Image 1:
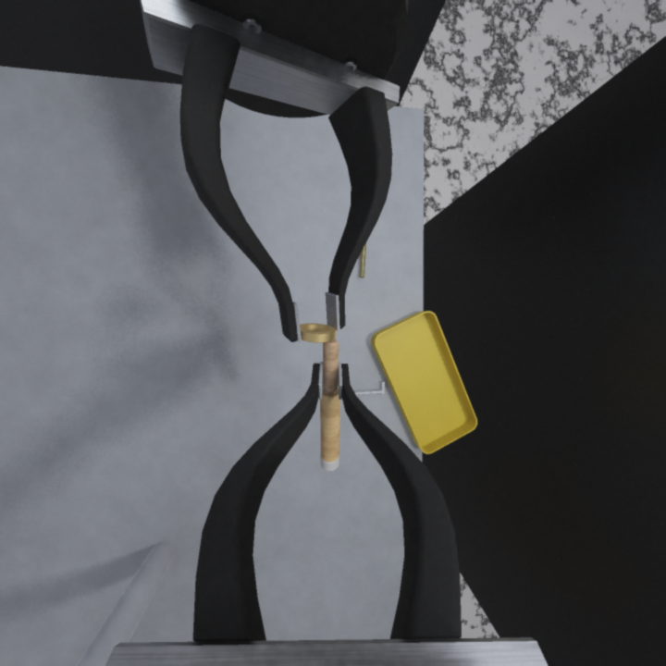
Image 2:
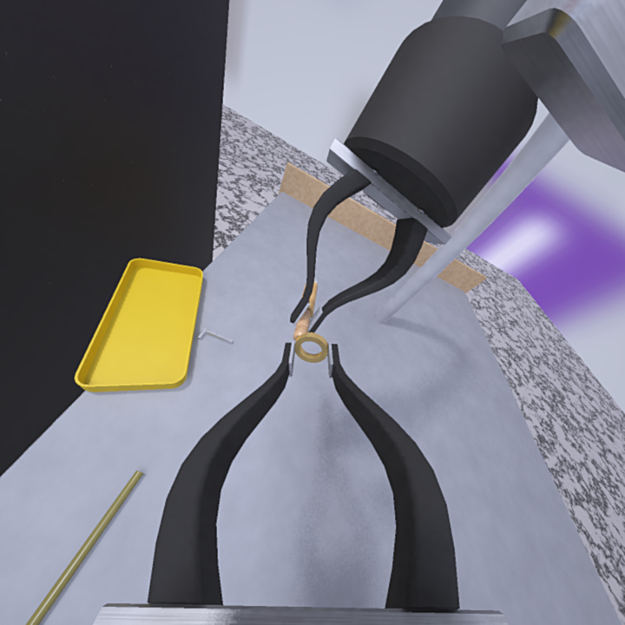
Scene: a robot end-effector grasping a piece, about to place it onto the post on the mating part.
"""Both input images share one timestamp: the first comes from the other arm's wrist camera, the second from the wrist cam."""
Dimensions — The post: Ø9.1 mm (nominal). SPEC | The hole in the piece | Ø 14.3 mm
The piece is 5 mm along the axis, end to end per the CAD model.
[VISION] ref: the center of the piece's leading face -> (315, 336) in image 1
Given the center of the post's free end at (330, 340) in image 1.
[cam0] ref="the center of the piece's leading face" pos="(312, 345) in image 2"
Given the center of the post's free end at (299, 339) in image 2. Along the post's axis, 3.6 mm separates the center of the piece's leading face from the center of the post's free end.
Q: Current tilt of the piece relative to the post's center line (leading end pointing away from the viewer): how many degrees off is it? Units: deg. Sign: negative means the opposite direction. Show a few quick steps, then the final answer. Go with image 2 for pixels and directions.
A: If it were straight, the piece would be seen about 40° from end-on
It's seen about 42° from end-on
Its rear end leans 42 - 40 = 2° away from the viewer, so its leading end points toward the viewer
Answer: -2
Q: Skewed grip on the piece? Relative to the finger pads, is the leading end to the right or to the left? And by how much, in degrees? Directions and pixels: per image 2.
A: Hard to tell from this view: probably between 15° left and 19° right. I'd look again from closer, or from another side.
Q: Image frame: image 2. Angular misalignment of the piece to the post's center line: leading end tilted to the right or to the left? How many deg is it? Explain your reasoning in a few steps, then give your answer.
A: Leading end at (312, 345)
10 mm back along its center line: (309, 356)
If it were straight, that would be at (310, 356)
The difference has a component of 1.5 px to the left
At about 1.65 px/mm, that's 1.5 / 1.65 = 0.9 mm
Its rear end leans asin(0.9 / 10) = 5° that way, so its leading end points to the right
Answer: right, 5°
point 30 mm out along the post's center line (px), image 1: (331, 285)
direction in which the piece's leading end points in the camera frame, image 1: [-0.09, 0.95, 0.29]
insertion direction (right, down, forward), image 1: [-0.01, 0.94, 0.35]
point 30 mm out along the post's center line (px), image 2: (291, 373)
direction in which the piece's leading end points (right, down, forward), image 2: [0.18, -0.52, 0.83]
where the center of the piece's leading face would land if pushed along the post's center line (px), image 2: (312, 342)
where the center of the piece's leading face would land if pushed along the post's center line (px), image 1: (315, 342)
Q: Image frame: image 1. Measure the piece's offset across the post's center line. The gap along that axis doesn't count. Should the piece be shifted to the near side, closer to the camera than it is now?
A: No
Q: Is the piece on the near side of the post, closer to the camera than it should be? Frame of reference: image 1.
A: Yes
